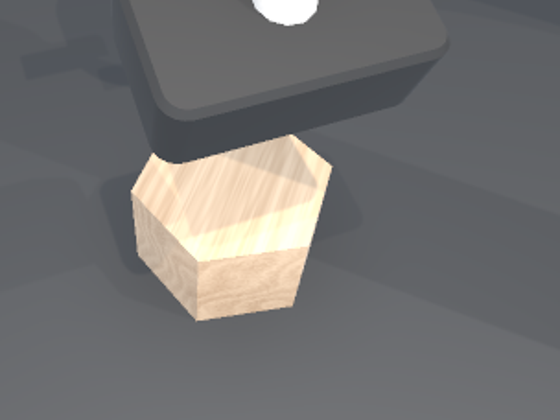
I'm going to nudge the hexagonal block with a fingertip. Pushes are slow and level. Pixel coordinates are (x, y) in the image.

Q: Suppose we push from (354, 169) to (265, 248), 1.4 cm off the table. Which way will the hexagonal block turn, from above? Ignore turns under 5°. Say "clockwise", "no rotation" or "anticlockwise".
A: clockwise
